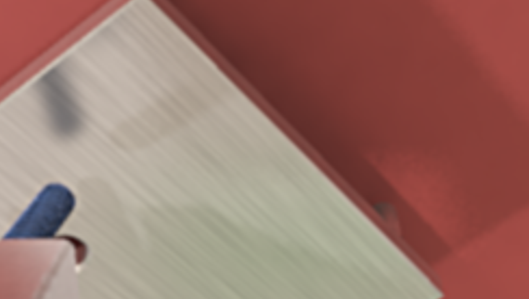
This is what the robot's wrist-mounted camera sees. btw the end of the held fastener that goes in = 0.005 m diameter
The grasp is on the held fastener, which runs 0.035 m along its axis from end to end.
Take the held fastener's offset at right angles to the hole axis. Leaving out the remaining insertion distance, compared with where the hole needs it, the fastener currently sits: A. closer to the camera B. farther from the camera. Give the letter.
A
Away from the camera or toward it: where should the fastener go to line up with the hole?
Away from it
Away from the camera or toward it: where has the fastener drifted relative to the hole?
Toward it
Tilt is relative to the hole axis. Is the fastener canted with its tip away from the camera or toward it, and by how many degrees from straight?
Tip away from the camera, 4°
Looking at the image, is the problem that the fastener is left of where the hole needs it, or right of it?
It's left of it.
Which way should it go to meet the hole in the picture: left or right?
Right
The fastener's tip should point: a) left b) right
a
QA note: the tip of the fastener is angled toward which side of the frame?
Right
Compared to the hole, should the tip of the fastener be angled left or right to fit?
Left.
